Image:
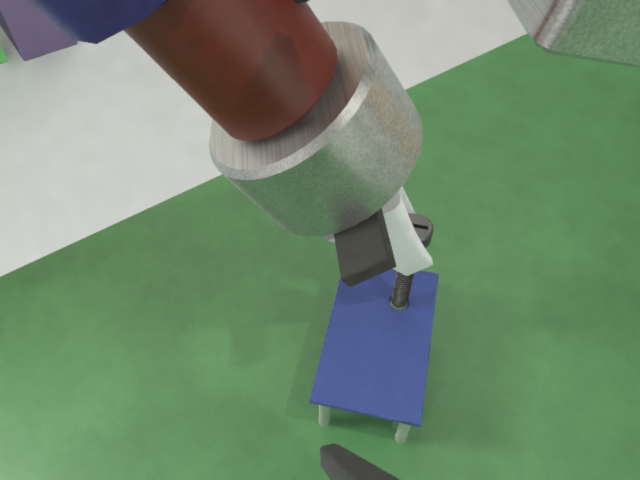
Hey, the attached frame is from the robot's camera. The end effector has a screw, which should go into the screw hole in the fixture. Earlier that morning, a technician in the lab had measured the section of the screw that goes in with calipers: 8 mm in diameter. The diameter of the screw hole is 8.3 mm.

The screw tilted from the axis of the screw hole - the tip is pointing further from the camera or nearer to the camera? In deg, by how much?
0 deg
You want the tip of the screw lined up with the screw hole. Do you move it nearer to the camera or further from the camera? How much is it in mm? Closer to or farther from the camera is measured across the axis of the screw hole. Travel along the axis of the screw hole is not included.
0 mm
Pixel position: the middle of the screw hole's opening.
(398, 301)
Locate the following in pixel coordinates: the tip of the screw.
(399, 301)
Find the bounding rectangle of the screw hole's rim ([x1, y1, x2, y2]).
[390, 294, 407, 309]
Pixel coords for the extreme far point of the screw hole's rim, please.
(400, 295)
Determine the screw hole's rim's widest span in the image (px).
17
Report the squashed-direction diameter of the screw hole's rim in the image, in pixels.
14
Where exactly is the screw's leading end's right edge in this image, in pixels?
(407, 303)
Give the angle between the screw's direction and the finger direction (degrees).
32
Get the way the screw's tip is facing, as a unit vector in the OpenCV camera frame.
[-0.01, 0.64, 0.77]
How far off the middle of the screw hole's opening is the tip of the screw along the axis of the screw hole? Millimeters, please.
0 mm
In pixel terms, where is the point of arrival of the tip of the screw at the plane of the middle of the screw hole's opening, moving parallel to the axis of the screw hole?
(399, 301)
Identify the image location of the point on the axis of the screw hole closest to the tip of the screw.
(399, 301)
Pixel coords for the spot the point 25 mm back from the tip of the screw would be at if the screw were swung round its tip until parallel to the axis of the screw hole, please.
(405, 270)
